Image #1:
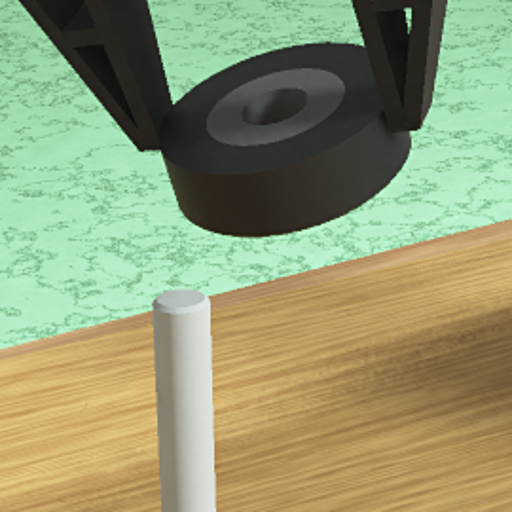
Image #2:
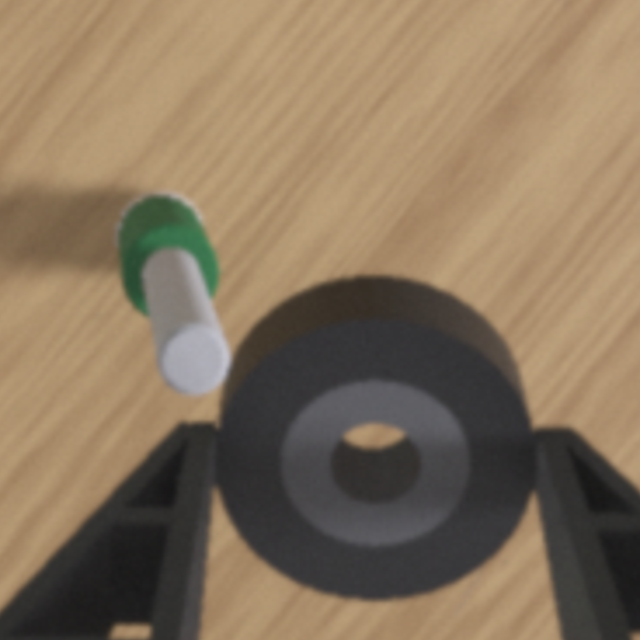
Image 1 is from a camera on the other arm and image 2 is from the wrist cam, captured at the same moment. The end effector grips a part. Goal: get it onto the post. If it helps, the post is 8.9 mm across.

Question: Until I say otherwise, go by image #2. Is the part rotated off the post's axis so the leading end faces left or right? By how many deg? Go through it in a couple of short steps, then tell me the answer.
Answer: Leading end at x=372, y=409
10 mm back along its center line: x=375, y=459
If it were straight, that would be at x=389, y=434
The difference has a component of 13.2 px left
At about 9.5 px/mm, that's 13.2 / 9.5 = 1.4 mm
Its back end leans asin(1.4 / 10) = 8° that way, so its leading end points right
So: 8 degrees right
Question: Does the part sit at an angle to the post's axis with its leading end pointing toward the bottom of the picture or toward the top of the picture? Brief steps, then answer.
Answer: Leading end at x=372, y=409
10 mm back along its center line: x=375, y=459
If it were straight, that would be at x=389, y=434
The difference has a component of 26.2 px toward the bottom of the picture
At about 9.55 px/mm, that's 26.2 / 9.55 = 2.7 mm
Its back end leans asin(2.7 / 10) = 16° that way, so its leading end points toward the top of the picture
So: Up
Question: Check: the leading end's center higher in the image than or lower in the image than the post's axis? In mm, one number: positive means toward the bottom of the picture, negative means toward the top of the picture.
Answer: 0.8
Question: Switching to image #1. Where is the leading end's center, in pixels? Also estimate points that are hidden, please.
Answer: x=292, y=171
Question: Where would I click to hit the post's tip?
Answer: x=180, y=298
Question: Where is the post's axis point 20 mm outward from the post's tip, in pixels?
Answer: x=176, y=174
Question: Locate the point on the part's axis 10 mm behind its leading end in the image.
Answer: x=276, y=111
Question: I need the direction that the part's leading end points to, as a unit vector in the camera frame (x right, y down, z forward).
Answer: [0.36, 0.74, 0.57]
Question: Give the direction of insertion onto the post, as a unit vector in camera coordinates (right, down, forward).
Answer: [0.10, 0.89, 0.45]
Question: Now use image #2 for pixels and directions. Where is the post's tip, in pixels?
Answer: x=193, y=360
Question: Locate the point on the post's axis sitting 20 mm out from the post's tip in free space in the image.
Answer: x=204, y=402
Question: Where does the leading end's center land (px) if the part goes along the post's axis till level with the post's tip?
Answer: x=341, y=363
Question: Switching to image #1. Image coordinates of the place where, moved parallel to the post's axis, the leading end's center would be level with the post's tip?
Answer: x=293, y=313
